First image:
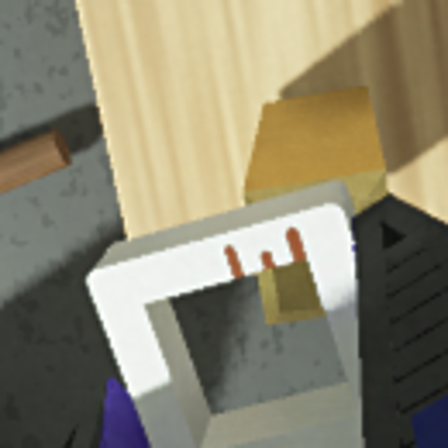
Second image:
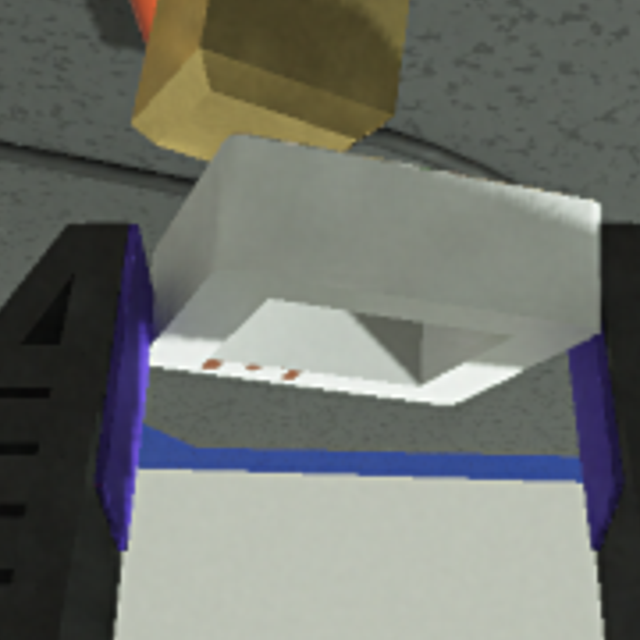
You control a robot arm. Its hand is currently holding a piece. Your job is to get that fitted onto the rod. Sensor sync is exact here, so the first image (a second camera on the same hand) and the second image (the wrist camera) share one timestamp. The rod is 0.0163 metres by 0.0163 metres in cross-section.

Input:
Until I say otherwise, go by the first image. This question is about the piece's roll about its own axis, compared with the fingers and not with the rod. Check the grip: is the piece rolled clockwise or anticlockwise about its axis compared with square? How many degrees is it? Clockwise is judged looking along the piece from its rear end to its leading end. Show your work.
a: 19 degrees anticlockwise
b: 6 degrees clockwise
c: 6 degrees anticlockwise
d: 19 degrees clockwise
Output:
Across its leading end, its midline runs from (147, 356) to (380, 294)
Square in the fingers, that would run from (166, 389) to (362, 258)
So it's rolled about 19° clockwise
Final answer: d
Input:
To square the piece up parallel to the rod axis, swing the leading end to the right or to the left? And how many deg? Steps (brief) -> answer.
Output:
Leading end at (261, 326)
10 mm back along its center line: (250, 361)
If it were straight, that would be at (257, 359)
The difference has a component of 6.5 px to the left
At about 9.75 px/mm, that's 6.5 / 9.75 = 0.7 mm
Its rear end leans asin(0.7 / 10) = 4° that way, so its leading end points to the right
Final answer: left, 4 degrees
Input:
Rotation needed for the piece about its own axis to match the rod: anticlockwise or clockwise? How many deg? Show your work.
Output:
Across its leading end, its midline runs from (147, 356) to (380, 294)
Matched to the rod, that would run from (142, 340) to (384, 310)
So it's rolled about 8° anticlockwise
Final answer: clockwise, 8 degrees
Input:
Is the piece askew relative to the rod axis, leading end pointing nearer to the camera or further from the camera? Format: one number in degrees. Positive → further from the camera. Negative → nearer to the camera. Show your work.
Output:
If it were straight, the piece would be seen about 20° from end-on
It's seen about 22° from end-on
Its rear end leans 22 - 20 = 2° further from the camera, so its leading end points nearer to the camera
Final answer: -2
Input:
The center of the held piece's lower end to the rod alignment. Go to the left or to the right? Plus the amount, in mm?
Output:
right, 6.5 mm
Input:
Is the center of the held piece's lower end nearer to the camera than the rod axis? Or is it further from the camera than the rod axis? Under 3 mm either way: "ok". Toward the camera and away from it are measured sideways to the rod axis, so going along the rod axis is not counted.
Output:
further
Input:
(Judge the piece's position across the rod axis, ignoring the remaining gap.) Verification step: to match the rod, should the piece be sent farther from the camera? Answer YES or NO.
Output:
NO
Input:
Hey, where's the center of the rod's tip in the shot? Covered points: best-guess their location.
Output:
(324, 254)
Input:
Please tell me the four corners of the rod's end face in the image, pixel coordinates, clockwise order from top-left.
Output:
(261, 210), (371, 193), (386, 297), (280, 313)
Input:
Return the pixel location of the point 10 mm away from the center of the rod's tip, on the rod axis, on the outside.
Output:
(325, 282)
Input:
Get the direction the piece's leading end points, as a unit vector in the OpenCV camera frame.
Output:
[0.12, -0.37, 0.92]
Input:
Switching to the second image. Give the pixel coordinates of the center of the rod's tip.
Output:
(254, 142)
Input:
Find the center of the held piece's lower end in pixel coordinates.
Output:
(359, 227)
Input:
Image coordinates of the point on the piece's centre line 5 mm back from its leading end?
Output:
(356, 290)
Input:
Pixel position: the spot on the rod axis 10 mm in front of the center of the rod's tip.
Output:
(233, 260)
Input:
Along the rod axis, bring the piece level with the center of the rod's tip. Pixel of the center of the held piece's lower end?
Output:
(370, 150)
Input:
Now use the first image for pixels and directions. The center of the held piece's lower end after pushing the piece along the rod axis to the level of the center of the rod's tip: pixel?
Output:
(263, 306)
